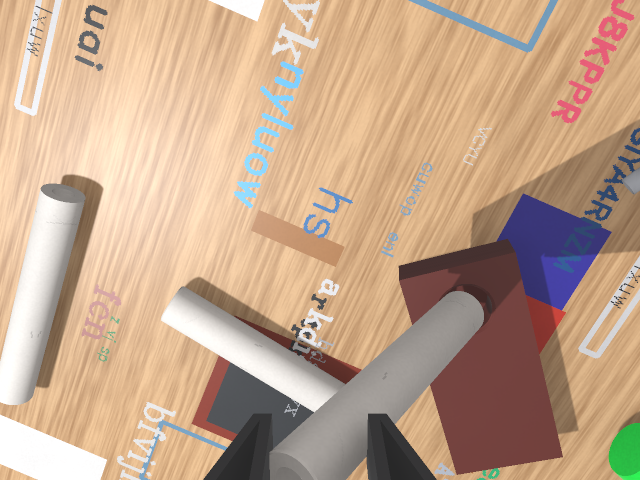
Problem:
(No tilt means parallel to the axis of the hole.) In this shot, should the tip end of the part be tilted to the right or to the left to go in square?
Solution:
It should be tilted to the left.

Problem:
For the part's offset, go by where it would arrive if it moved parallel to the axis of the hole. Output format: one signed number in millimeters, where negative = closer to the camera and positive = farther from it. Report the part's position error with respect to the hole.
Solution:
-2.0

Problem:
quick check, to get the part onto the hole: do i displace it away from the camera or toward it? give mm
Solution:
away from the camera, 2.0 mm

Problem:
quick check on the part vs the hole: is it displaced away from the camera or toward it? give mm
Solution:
toward the camera, 2.0 mm

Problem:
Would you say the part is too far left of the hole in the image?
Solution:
Yes

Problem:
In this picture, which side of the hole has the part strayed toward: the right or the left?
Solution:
It has strayed toward the left.

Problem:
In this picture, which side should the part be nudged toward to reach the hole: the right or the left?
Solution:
It should be nudged toward the right.
